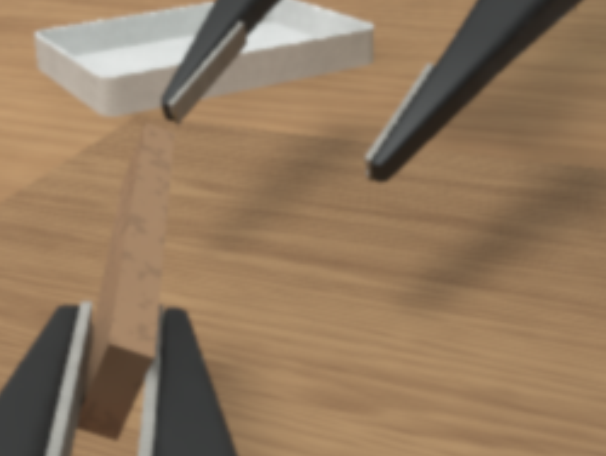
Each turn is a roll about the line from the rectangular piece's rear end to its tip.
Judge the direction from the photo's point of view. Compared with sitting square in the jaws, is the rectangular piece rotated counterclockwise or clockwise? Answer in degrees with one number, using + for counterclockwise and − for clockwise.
-20
